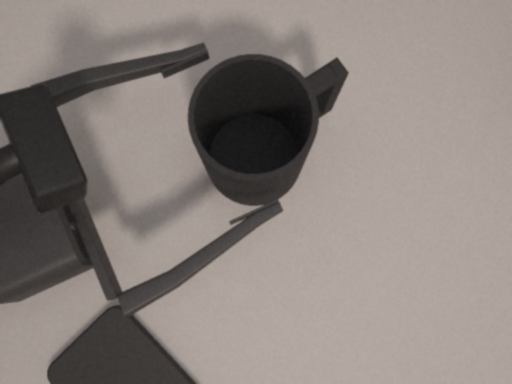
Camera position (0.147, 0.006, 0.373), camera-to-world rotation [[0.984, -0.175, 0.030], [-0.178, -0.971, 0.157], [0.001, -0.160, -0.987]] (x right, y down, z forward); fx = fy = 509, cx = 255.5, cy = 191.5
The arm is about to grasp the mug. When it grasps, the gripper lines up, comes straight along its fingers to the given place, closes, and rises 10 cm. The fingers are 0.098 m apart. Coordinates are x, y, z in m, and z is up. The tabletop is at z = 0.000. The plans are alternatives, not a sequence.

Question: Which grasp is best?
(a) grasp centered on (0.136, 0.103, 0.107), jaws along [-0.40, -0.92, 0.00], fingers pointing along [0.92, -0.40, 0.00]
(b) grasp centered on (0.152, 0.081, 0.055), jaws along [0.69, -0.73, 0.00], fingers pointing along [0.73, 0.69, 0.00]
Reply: (b)

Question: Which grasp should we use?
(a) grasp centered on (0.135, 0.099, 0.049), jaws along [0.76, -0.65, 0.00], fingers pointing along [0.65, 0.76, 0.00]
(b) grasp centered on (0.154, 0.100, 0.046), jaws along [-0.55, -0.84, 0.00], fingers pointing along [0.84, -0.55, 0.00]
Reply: (b)

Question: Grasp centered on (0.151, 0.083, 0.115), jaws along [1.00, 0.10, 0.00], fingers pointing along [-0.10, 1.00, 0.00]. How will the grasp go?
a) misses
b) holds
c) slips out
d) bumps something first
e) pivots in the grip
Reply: a

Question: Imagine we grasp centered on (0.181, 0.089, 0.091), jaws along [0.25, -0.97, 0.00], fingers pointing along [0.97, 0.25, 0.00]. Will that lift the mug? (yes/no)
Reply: yes

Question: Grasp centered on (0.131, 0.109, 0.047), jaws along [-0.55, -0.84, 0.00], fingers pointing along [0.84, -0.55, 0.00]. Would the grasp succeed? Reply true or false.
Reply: false
